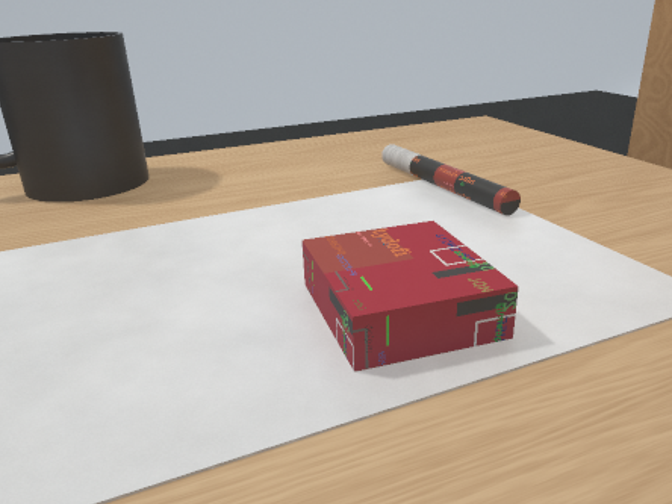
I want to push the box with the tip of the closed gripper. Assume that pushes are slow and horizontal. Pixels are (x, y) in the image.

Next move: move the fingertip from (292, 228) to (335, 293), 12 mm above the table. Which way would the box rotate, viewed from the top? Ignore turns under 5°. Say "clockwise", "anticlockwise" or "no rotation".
anticlockwise
